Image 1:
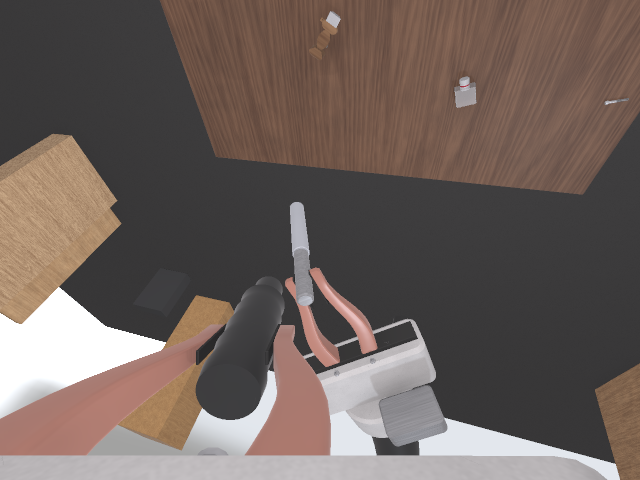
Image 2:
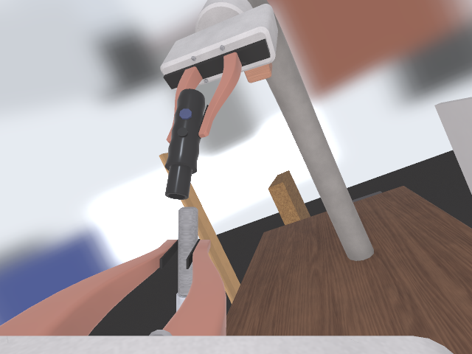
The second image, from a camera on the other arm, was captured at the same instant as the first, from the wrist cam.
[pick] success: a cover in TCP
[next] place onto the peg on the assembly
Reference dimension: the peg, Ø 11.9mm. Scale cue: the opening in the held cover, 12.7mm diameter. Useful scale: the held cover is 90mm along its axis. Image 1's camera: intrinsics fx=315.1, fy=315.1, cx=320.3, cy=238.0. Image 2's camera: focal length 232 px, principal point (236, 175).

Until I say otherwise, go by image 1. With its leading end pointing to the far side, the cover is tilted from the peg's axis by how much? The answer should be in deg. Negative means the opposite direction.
21

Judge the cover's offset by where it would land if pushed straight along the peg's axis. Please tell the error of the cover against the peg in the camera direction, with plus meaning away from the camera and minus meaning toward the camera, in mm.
-17 mm

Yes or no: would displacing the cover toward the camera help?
No

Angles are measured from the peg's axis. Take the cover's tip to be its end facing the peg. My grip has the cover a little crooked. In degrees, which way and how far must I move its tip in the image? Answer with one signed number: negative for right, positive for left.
6°

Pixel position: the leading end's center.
(268, 289)

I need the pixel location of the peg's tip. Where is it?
(305, 300)

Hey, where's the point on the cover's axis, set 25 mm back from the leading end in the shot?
(261, 307)

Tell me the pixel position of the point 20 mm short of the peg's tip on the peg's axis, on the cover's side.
(307, 324)

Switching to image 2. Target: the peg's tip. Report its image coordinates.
(188, 207)

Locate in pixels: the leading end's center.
(176, 196)

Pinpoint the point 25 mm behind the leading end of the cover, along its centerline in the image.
(181, 165)

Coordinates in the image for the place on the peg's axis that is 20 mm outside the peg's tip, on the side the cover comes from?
(188, 175)

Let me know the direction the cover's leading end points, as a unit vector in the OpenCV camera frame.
[-0.05, 0.92, -0.38]

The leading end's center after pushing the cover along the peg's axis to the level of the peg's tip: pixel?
(176, 203)

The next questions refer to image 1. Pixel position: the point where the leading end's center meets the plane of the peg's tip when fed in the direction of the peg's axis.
(269, 283)
